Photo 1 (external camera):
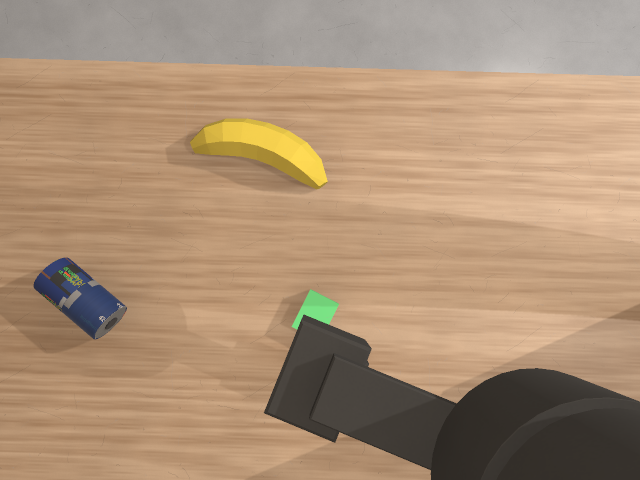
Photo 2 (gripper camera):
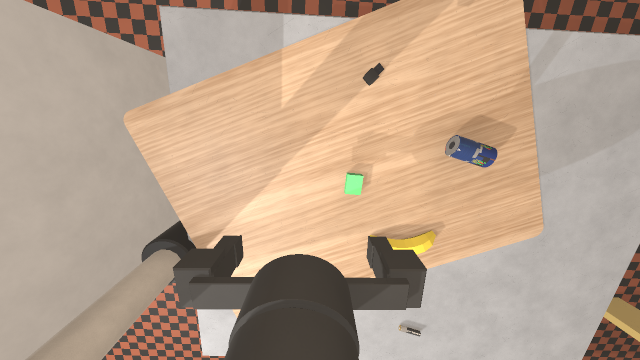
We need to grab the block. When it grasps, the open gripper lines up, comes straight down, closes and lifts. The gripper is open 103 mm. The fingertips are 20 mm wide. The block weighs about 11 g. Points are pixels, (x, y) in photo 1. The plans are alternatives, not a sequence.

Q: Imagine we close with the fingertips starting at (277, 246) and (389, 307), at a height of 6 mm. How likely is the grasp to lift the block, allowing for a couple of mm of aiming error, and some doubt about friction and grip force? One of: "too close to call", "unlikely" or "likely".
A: unlikely

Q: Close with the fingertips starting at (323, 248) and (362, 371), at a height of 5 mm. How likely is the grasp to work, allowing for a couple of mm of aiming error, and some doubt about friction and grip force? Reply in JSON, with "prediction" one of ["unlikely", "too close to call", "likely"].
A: {"prediction": "unlikely"}

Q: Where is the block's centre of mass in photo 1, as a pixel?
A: (315, 314)

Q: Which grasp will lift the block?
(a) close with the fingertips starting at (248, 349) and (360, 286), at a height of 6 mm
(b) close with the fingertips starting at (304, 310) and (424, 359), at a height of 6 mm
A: (a)

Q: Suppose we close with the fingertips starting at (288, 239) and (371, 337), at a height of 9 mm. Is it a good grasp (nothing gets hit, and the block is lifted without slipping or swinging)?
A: No

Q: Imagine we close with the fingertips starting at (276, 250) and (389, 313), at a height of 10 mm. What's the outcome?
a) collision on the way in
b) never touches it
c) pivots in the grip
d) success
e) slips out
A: b
